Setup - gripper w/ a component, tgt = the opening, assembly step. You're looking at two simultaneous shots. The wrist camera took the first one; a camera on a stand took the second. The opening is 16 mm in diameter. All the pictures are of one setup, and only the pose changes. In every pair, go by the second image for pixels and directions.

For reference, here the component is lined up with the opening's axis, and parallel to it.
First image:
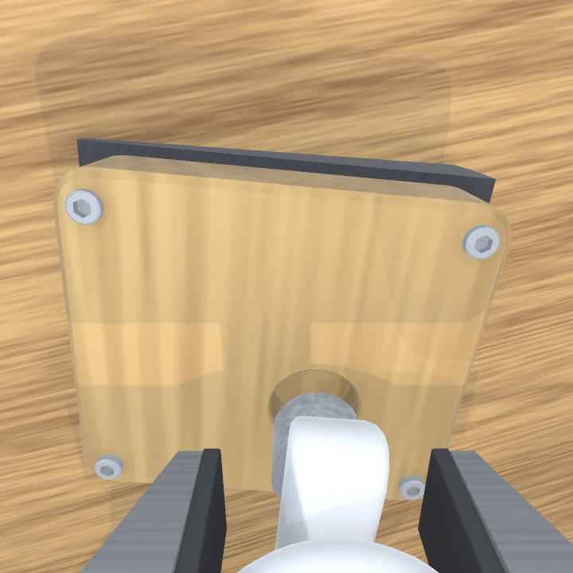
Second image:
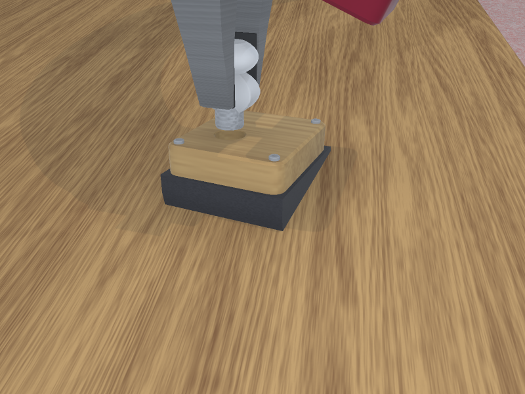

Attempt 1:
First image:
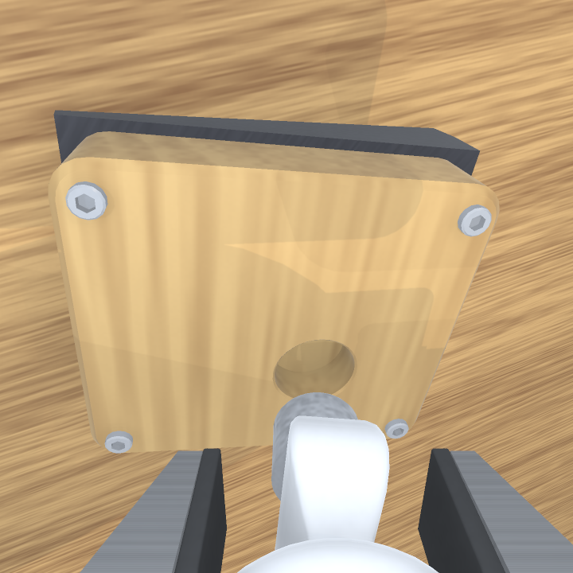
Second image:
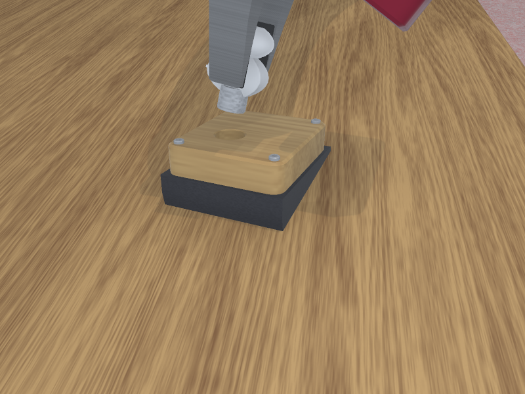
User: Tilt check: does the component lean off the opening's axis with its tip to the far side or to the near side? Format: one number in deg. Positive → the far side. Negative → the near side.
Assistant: -5

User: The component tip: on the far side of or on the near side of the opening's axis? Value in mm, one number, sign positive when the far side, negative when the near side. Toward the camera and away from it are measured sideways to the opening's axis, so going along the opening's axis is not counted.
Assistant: 2.4

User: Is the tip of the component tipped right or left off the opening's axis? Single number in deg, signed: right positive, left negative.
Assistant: -12

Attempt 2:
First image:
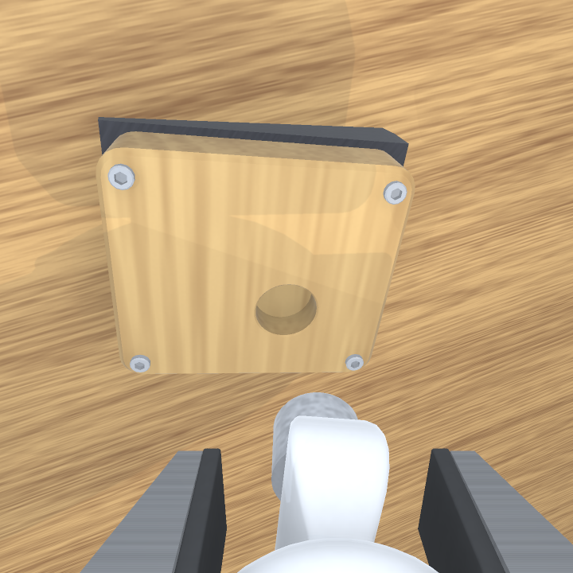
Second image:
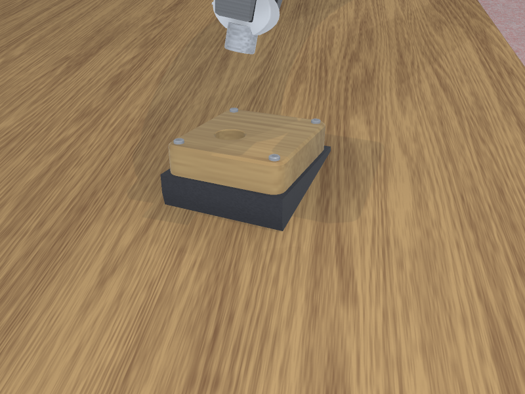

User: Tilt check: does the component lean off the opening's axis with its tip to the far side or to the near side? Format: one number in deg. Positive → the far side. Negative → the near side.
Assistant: -3

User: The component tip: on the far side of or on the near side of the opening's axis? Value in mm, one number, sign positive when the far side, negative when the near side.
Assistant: -2.1

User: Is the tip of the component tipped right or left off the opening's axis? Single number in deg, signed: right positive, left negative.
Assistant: -11

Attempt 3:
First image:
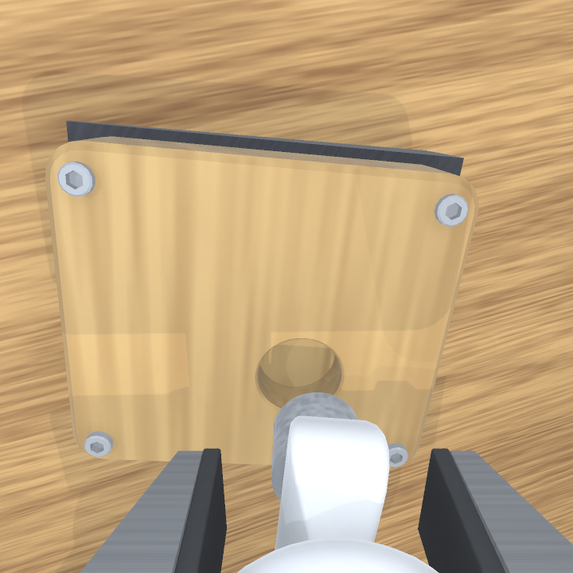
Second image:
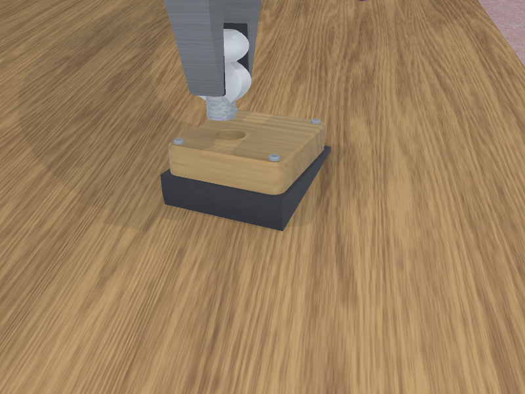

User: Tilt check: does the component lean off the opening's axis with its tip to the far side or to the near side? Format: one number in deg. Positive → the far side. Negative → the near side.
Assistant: -3

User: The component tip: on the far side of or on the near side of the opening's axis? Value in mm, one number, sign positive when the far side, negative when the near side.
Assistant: -0.5

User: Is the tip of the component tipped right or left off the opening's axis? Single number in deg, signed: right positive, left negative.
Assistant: 1
